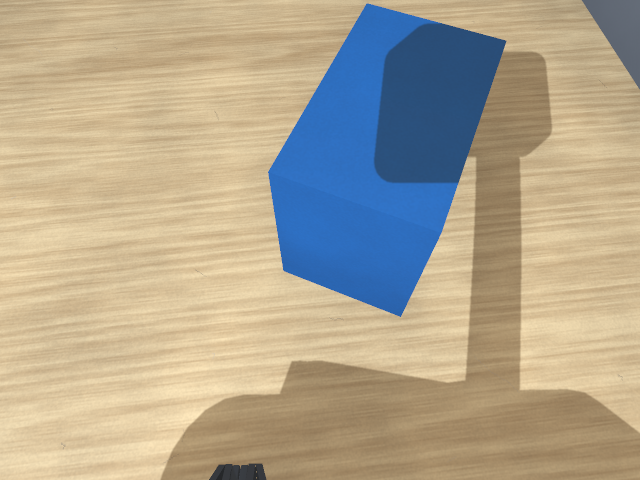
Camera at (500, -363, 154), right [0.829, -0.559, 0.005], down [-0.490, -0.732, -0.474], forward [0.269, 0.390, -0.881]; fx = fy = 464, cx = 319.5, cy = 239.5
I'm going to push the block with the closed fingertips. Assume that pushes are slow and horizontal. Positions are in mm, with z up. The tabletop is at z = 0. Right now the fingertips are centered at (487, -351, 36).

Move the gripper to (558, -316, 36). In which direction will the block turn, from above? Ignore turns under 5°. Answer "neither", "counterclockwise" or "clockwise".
counterclockwise

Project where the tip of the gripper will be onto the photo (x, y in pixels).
(391, 217)

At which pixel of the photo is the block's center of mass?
(384, 166)
